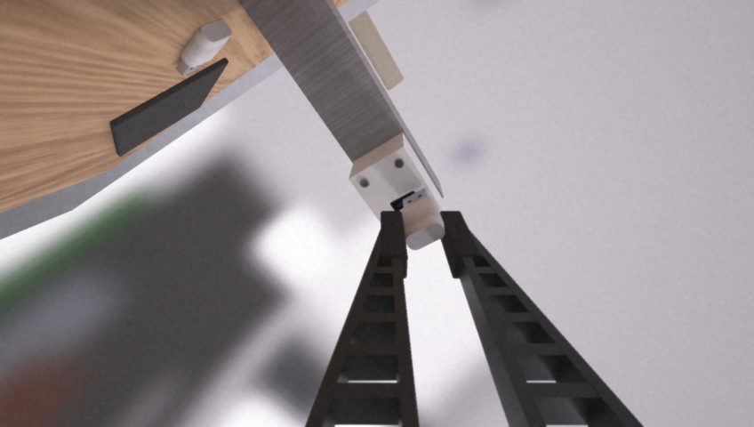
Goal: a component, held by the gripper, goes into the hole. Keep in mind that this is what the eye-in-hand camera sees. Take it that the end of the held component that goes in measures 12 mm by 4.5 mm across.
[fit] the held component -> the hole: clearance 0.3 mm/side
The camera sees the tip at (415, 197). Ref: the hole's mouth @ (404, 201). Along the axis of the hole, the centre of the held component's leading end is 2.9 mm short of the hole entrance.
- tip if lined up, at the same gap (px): (404, 204)

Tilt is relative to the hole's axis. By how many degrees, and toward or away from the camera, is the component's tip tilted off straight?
2 degrees, away from the camera.

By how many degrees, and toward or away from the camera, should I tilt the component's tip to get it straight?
2 degrees, toward the camera.
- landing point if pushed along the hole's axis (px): (415, 194)
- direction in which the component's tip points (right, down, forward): [0.00, -0.45, 0.89]

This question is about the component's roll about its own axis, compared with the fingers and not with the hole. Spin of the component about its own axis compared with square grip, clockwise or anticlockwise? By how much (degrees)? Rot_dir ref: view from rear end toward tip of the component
31° anticlockwise

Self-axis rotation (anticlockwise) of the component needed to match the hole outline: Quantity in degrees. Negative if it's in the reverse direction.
+1

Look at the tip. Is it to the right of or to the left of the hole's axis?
right

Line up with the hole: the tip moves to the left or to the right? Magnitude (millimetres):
5.5 mm left

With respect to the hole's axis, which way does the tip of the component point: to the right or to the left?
left

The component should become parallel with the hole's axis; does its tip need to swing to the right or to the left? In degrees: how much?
3° right
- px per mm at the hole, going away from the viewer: 1.8

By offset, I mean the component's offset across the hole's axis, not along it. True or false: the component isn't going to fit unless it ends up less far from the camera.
False
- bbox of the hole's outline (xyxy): [390, 191, 418, 211]
